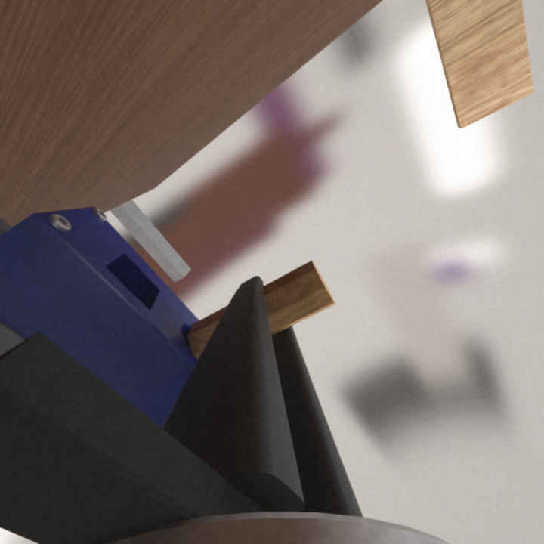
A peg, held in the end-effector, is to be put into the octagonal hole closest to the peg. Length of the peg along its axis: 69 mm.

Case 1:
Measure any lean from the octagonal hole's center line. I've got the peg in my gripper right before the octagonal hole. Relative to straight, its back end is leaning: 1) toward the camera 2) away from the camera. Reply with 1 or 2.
1
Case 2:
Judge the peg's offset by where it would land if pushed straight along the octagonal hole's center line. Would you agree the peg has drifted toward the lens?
Yes
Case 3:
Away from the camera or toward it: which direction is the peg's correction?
Away from the camera.
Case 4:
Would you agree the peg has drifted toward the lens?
Yes
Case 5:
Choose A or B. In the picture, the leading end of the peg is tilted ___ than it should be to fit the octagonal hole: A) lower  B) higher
B
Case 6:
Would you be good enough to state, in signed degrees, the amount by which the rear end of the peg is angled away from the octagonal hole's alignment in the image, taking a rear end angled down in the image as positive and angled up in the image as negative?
+8°
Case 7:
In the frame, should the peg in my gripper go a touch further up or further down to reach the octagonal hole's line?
up
